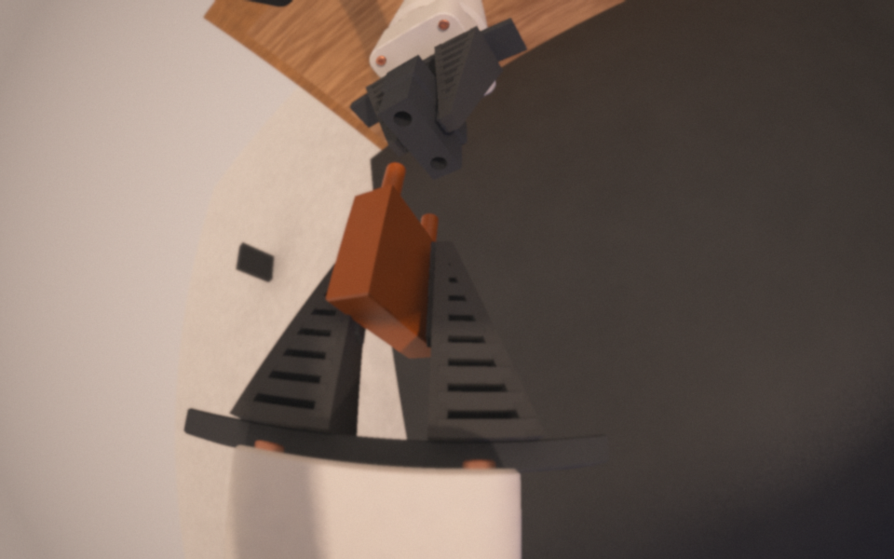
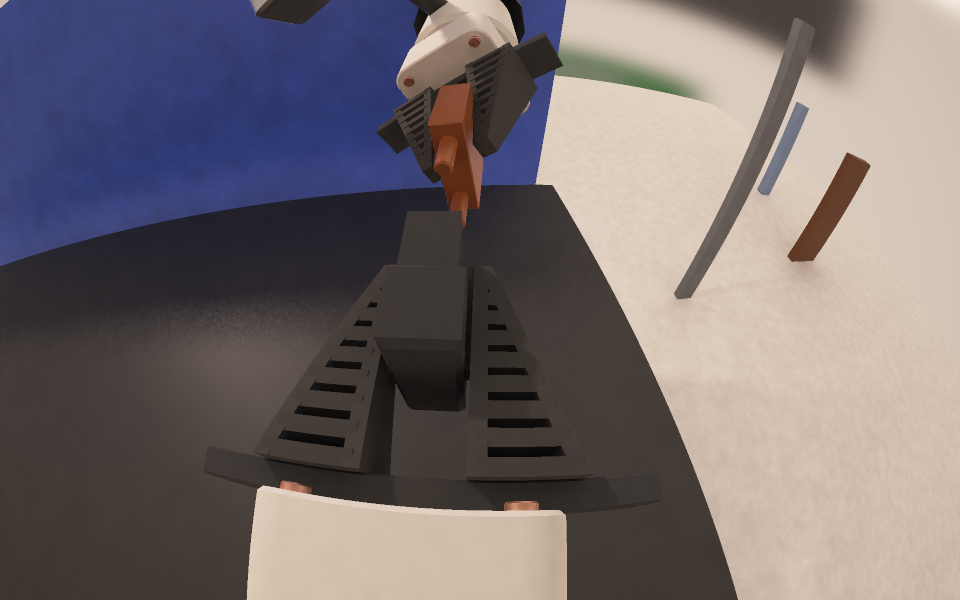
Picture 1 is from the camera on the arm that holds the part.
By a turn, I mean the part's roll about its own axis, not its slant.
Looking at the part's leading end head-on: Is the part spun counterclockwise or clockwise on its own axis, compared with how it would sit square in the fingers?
Clockwise
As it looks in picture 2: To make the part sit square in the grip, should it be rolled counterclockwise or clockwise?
Counterclockwise
